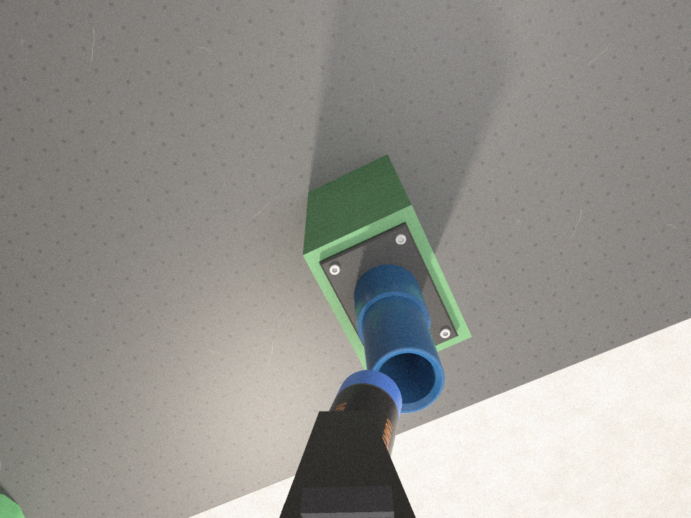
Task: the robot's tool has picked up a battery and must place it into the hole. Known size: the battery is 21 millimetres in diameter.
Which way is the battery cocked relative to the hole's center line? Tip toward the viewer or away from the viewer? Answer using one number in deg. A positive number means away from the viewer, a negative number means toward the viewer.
12
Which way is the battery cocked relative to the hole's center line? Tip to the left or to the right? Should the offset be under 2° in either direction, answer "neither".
Right
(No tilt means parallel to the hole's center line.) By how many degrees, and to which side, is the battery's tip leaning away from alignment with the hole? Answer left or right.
10 degrees, right
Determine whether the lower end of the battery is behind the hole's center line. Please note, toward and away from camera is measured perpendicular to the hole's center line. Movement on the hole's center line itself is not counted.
No
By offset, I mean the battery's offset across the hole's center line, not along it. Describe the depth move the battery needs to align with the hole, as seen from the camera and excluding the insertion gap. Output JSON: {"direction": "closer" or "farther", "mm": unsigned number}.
{"direction": "farther", "mm": 12.7}
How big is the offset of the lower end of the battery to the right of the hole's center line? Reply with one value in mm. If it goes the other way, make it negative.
-13.8
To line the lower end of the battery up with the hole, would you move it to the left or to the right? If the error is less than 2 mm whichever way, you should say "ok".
Right
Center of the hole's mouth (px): x=406, y=381
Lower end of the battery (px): x=370, y=400
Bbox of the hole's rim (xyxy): [377, 355, 436, 406]
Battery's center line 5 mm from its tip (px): x=367, y=406
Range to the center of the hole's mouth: 23.9 cm
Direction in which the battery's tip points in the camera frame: [0.17, -0.18, 0.97]
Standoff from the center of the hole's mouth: 26.7 mm
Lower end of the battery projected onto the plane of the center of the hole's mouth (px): x=364, y=358
